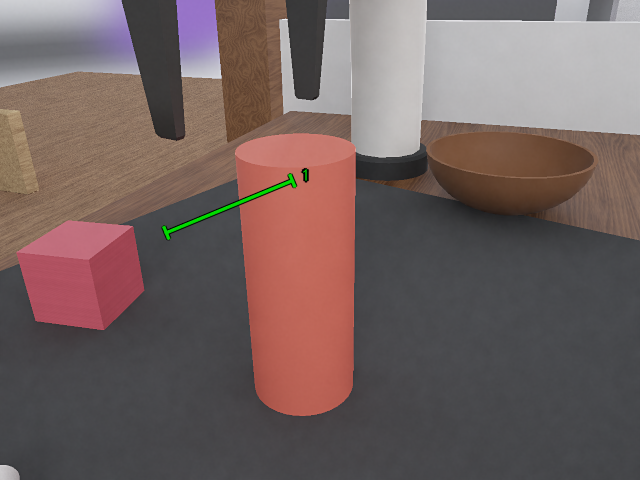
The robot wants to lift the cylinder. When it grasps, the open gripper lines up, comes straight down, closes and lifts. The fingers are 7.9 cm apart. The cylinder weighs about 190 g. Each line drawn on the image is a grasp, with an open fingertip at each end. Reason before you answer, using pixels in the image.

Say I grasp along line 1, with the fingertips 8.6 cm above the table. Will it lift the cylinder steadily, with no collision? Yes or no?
Open fingertips: [166, 232] and [292, 180]
Way in: clear.
Between the pads: nothing. They close 0.6 cm to the side of it.
Answer: No
